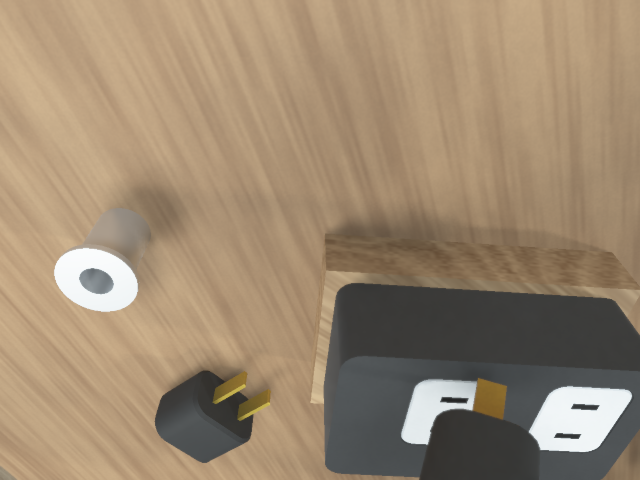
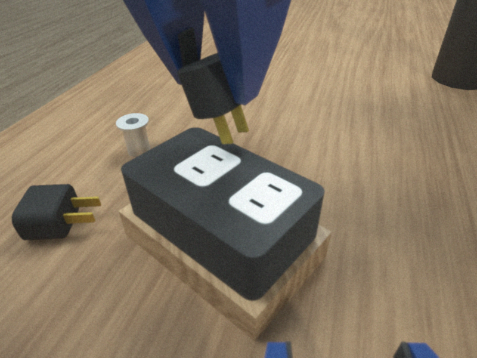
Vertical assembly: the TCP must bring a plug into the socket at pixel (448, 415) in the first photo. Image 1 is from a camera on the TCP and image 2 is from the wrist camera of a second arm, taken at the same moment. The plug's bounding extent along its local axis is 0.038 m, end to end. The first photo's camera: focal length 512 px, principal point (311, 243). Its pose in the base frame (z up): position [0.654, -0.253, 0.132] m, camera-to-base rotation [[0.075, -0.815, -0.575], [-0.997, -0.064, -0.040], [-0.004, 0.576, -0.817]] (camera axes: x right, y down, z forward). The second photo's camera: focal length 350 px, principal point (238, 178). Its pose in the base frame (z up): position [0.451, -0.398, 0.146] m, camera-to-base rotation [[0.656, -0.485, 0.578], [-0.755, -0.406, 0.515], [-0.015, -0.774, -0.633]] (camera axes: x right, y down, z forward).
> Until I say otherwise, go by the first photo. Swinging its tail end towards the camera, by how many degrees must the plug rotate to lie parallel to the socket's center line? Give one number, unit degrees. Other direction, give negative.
-8
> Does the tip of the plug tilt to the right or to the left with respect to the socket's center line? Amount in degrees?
20° right
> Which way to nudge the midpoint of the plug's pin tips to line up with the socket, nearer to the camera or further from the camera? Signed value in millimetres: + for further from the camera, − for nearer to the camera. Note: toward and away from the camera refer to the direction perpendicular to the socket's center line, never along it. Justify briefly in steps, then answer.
The first photo: tip at (486, 401), socket at (448, 415)
The second photo: tip at (236, 137), socket at (207, 163)
Let g be the gap along the axis, d the offset away from the first photo's camera, and s the offset to the right in the first photo
s ≈ 10.0 mm
In the first photo it looks -1.6 mm out along the axis: 0.82 g + 0.57 d - 0.02 s = -1.6
In the second photo it looks 11.5 mm out along the axis: 0.8 g - 0.54 d - 0.24 s = 11.5
Solving: g = 8.0 mm, d = -13.9 mm
=> 13.9
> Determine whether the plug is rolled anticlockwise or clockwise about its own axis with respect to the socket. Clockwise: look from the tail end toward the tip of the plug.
Anticlockwise
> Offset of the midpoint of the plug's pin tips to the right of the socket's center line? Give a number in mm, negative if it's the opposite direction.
10.0
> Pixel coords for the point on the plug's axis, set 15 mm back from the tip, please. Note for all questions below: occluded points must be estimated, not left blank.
(478, 454)
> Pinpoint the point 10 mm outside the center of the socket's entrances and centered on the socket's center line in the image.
(457, 449)
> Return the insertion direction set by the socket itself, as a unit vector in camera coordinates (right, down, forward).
[0.00, -0.58, 0.82]
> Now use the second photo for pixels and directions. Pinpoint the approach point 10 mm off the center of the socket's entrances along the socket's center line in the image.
(206, 146)
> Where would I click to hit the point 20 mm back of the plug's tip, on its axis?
(222, 98)
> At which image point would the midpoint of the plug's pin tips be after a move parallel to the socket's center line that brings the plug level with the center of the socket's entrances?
(236, 151)
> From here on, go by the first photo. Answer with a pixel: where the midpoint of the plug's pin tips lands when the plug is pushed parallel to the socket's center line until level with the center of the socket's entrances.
(477, 374)
